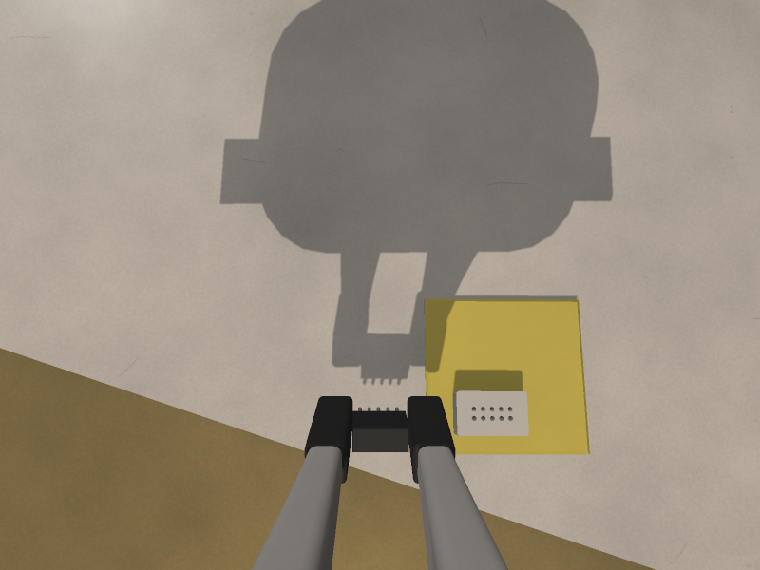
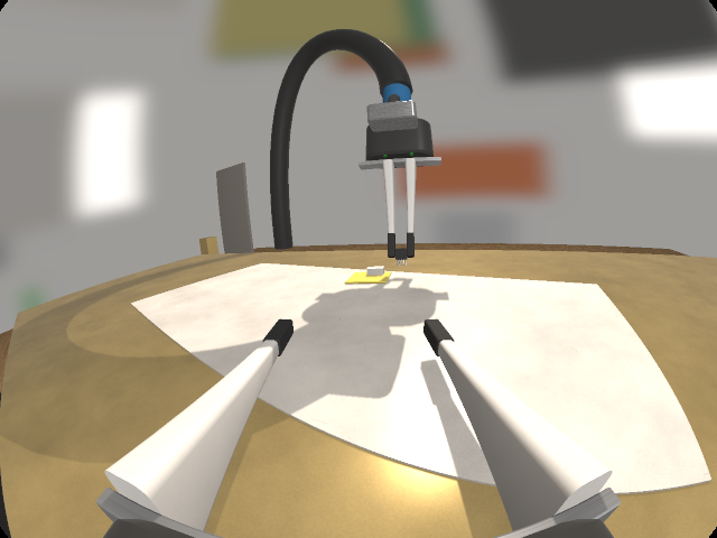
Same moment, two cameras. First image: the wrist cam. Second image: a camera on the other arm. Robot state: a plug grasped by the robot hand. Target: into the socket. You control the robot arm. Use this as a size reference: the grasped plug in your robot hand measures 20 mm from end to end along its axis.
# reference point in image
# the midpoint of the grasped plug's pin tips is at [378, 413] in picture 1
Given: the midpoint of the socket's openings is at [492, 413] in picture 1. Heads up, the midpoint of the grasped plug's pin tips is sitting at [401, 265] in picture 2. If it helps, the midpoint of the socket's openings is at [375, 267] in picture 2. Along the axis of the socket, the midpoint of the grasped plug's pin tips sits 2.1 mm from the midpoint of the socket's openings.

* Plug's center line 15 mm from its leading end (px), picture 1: [380, 433]
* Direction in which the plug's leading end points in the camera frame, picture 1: [-0.03, -0.11, 0.99]
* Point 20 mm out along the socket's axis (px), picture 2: [374, 251]
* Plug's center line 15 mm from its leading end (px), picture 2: [401, 252]
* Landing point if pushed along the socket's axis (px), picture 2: [401, 267]
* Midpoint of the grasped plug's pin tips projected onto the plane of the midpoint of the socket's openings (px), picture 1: [378, 413]
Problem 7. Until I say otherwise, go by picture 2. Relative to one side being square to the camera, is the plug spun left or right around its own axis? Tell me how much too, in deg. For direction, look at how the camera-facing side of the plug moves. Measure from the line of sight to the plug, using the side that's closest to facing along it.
Can't tell exactly from this view: probably between 55° left and 1° right. A closer look or another angle would help.
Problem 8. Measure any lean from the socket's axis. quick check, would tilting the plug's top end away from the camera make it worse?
yes
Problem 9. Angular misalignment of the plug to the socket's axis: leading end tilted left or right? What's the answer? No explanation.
Left
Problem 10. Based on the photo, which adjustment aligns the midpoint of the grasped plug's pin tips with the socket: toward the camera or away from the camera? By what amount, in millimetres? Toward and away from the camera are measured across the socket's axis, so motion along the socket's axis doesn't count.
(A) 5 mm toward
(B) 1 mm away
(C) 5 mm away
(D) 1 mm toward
C
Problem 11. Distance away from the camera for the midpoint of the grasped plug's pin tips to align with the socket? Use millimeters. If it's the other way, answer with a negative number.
5
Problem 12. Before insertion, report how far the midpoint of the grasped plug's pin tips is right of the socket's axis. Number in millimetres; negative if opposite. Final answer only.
32
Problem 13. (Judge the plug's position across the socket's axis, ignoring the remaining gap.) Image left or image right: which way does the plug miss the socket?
Image right
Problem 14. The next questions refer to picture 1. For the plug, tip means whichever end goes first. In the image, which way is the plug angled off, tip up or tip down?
Tip up
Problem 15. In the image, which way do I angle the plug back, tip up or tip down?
Tip down
